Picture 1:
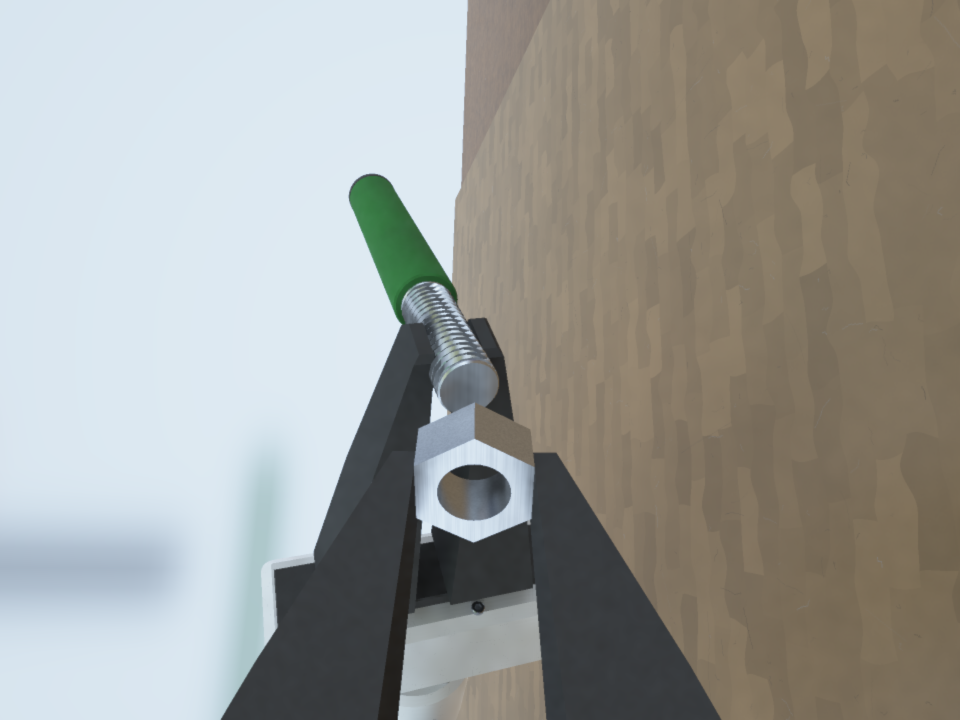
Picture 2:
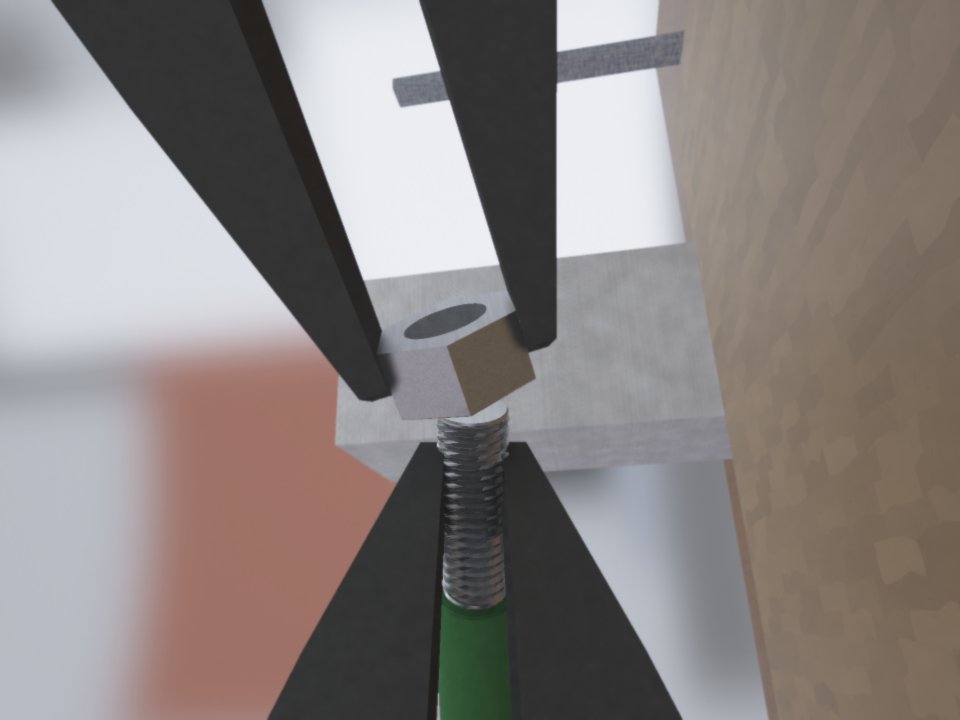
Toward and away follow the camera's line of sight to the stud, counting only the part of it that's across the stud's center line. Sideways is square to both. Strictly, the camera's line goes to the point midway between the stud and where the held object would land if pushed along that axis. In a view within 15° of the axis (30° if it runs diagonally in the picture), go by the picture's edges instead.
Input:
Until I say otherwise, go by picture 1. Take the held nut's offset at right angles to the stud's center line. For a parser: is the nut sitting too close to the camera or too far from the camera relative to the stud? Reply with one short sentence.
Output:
It is too far from the camera.
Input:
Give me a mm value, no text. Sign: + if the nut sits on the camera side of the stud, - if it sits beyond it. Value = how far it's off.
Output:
-10
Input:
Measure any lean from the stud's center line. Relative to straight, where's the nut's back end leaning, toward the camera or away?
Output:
It's leaning toward the camera.
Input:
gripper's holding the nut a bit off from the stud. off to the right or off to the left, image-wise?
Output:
to the left
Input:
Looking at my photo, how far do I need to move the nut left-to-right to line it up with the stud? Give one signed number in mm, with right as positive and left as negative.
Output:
+5 mm
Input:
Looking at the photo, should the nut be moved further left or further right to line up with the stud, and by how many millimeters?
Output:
Further right, 5 mm
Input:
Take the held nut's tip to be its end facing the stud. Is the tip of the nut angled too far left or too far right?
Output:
Too far right
